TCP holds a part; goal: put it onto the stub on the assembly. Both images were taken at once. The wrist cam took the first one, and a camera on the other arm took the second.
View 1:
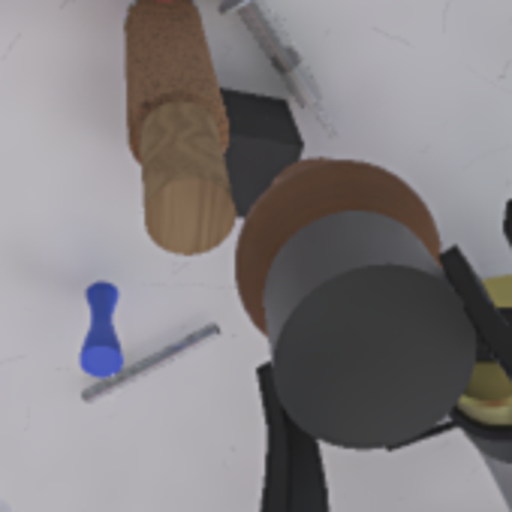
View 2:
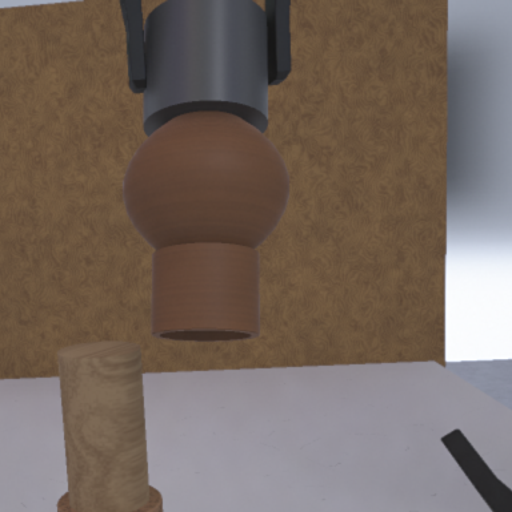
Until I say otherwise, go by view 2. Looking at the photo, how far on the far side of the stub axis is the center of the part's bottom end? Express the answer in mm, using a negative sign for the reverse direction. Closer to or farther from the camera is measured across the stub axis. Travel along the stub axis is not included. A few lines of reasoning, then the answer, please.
View 2: leading end at [205, 335], stub at [99, 349]
View 1: leading end at [317, 210], stub at [190, 218]
Let g be the gap along the axis, d the offset away from view 2's camera, and s the offset to the right in view 2
s ≈ 30.6 mm
In view 2 it looks 1.6 mm out along the axis: 0.98 g + 0.19 d - 0.01 s = 1.6
In view 1 it looks 3.1 mm out along the axis: 0.55 g - 0.75 d - 0.36 s = 3.1
Solving: g = 4.9 mm, d = -15.2 mm
Answer: -15.2

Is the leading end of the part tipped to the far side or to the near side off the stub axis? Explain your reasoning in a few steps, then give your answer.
If it were straight, the part would be seen about 79° from end-on
It's seen about 97° from end-on
Its rear end leans 97 - 79 = 18° to the far side, so its leading end points to the near side
Answer: near side

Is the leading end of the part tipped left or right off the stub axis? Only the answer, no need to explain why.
left
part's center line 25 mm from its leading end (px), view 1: [329, 240]
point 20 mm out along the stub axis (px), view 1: [196, 261]
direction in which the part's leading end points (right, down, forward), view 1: [0.10, -0.15, 0.98]
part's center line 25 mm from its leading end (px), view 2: [205, 247]
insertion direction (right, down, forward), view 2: [0.06, 0.99, 0.15]
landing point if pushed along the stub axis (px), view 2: [205, 353]
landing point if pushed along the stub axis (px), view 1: [314, 200]

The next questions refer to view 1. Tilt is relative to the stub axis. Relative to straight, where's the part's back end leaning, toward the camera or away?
It's leaning toward the camera.

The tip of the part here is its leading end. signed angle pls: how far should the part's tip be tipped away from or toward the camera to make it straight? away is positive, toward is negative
-17°
